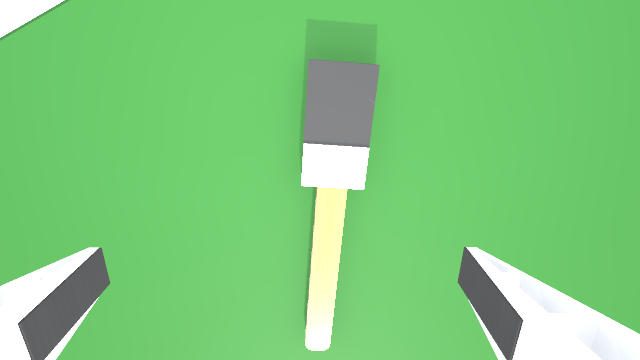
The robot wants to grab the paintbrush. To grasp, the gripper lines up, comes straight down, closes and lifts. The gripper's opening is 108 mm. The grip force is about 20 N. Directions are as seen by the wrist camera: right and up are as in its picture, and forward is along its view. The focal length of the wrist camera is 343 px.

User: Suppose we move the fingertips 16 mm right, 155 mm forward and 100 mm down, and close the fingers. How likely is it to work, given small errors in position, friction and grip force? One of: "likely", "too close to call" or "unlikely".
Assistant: too close to call

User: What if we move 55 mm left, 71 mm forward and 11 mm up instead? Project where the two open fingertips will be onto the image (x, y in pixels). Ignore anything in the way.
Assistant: (84, 208) and (296, 208)

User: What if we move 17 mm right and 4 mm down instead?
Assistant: (163, 280) and (516, 279)
